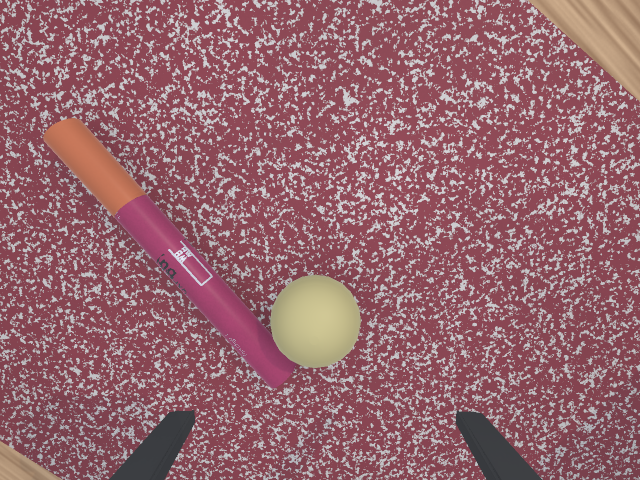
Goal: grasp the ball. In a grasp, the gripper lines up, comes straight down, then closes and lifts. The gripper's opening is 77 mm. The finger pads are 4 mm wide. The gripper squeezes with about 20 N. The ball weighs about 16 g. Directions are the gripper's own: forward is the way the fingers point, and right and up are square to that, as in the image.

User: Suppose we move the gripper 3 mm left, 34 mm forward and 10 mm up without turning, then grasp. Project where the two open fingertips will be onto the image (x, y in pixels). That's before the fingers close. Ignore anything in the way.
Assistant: (217, 333) and (416, 333)

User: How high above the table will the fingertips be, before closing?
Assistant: 29 mm

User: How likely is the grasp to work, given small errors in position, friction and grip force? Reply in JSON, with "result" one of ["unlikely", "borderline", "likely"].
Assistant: {"result": "borderline"}
